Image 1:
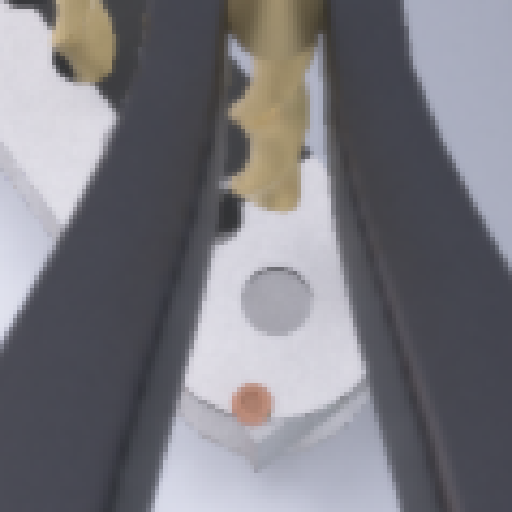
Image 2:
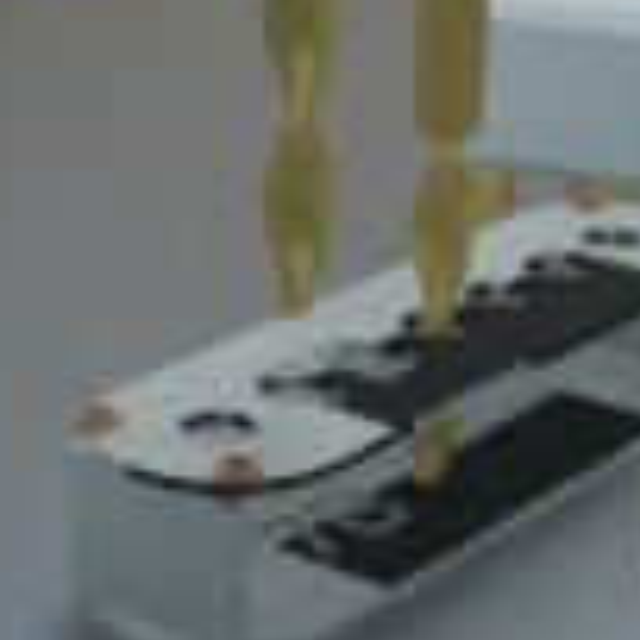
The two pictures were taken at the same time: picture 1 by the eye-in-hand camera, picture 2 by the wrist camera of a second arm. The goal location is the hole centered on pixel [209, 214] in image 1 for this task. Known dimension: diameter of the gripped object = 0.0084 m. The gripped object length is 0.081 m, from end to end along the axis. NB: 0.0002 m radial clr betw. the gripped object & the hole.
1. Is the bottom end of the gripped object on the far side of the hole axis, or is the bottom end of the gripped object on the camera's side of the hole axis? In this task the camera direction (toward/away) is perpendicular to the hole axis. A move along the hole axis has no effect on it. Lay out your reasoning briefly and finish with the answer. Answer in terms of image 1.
Image 1: bottom at (265, 193), hole at (209, 214)
Image 2: bottom at (296, 304), hole at (296, 389)
Let g be the gap along the axis, d the offset away from image 1's camera, and s the offset to the right in image 1
s ≈ 6.9 mm
In image 1 it looks 1.8 mm out along the axis: 0.34 g + 0.94 d - 0.05 s = 1.8
In image 2 it looks 9.2 mm out along the axis: 0.92 g + 0.12 d - 0.37 s = 9.2
Solving: g = 13.1 mm, d = -2.5 mm
So: camera's side
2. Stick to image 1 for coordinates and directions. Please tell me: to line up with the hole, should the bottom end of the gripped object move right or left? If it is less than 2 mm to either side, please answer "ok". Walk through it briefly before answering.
Bottom at (265, 193), hole at (209, 214)
Gap along the axis ≈ 13.1 mm
Pushed straight in, it lands at (265, 230)
Its miss has a component of 55.1 px right
Scale that way ≈ 8.02 px/mm
Offset = 55.1 / 8.02 = 6.9 mm
So: left
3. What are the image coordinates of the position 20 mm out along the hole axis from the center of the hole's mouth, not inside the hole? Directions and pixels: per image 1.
(203, 153)
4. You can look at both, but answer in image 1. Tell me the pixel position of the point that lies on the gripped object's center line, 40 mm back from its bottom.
(273, 43)
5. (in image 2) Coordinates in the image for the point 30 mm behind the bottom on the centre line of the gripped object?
(301, 34)
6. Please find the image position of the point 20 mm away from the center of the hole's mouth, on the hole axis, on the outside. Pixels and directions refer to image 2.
(300, 223)
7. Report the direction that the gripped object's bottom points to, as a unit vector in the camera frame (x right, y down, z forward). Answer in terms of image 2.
[0.00, 0.89, 0.46]
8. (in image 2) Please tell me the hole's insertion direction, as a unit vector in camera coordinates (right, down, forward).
[-0.01, 0.90, 0.44]
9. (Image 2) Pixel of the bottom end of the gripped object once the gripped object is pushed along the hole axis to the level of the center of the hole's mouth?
(293, 414)
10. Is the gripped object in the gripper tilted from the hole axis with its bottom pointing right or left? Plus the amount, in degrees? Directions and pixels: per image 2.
0°
